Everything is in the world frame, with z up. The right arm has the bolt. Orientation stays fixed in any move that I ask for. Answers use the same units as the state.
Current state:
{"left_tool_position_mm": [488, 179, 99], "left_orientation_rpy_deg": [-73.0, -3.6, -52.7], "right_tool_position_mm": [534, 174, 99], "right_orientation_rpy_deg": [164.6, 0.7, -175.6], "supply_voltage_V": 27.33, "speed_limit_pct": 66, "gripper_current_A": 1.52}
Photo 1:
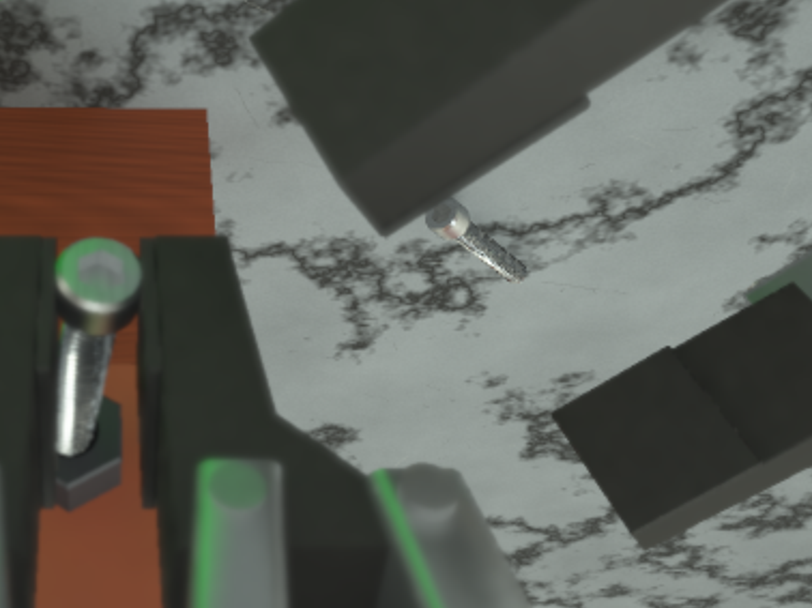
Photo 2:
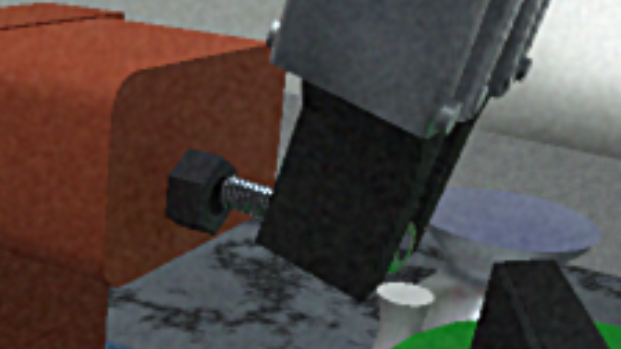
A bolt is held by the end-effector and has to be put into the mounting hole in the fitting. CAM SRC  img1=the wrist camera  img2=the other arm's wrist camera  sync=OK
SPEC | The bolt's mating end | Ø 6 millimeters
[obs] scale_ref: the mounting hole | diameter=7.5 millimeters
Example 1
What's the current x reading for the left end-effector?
488
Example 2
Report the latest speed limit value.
66%
